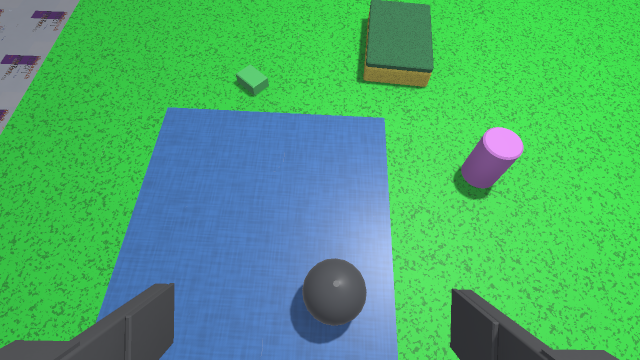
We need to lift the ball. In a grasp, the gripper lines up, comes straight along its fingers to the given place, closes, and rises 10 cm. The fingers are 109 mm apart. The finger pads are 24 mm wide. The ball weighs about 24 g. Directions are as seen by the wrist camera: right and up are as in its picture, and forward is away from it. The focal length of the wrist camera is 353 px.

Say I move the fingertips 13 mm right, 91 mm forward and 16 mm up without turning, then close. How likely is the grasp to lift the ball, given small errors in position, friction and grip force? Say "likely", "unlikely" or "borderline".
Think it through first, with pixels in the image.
Open fingertips: [252, 236] and [419, 239]
Their height above the table: 42 mm
Way in: clear.
Between the pads: nothing. They close 3 mm to the side of it.
Answer: unlikely
